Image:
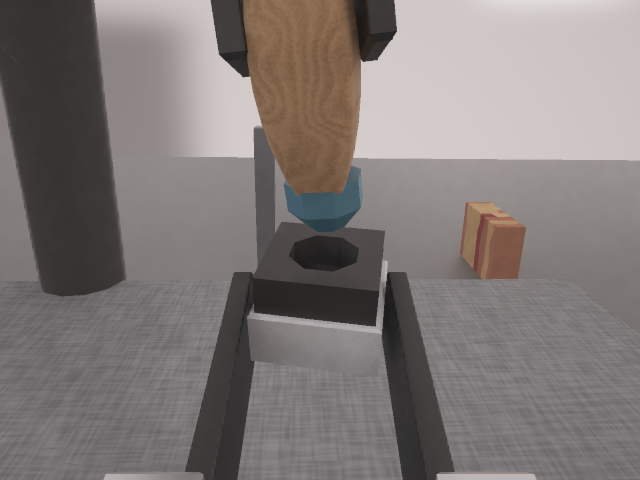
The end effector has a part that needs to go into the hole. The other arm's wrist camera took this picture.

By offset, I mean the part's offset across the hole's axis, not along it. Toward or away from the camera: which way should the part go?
Away from the camera

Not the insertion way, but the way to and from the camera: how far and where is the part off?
3 mm too close to the camera

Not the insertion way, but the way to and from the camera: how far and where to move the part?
3 mm farther from the camera

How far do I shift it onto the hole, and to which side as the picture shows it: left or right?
1 mm to the left

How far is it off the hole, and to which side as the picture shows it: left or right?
1 mm to the right

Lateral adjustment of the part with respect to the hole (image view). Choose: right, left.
Left

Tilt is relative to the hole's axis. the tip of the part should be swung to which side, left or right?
left

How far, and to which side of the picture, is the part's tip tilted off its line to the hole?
7.4° to the right

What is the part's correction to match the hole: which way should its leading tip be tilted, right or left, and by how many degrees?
Left, 7.4 degrees
